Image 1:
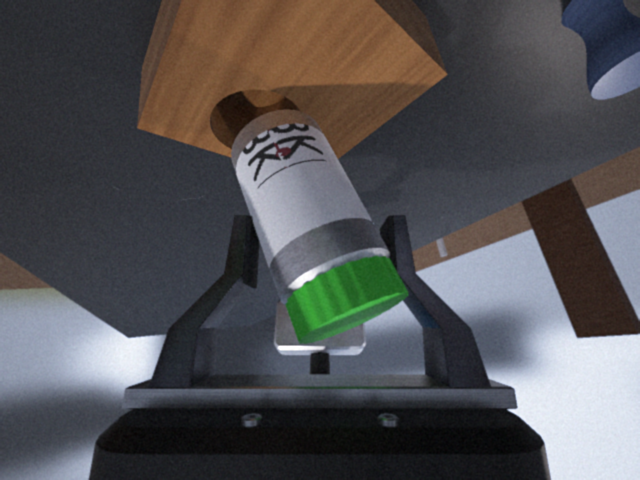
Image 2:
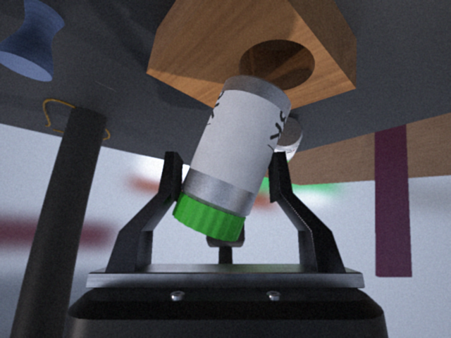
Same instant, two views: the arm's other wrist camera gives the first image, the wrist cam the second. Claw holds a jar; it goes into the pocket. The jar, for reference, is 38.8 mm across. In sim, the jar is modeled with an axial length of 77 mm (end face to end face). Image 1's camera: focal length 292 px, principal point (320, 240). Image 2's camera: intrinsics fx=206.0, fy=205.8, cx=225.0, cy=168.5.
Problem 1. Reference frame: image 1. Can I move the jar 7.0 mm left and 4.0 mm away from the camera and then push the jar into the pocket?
Not yet. Tilt the jar's back end 13 deg left and 8 deg away from the camera, pivoting on its leading end. Then make that move, and guide it straight in.
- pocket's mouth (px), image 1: (258, 126)
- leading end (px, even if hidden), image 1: (276, 147)
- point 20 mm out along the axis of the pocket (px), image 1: (261, 165)
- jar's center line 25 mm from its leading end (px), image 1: (297, 192)
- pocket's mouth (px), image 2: (275, 69)
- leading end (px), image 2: (258, 94)
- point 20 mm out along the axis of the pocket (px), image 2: (271, 102)
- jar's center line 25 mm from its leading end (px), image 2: (241, 136)
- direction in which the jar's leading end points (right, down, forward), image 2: [0.38, -0.92, 0.07]
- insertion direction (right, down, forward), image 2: [0.14, -0.97, 0.20]
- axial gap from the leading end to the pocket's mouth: 14.4 mm
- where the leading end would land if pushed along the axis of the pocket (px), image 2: (260, 72)
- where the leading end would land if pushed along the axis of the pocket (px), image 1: (273, 119)
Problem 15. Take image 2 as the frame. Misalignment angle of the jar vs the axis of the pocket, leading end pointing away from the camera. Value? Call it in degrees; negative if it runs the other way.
-5
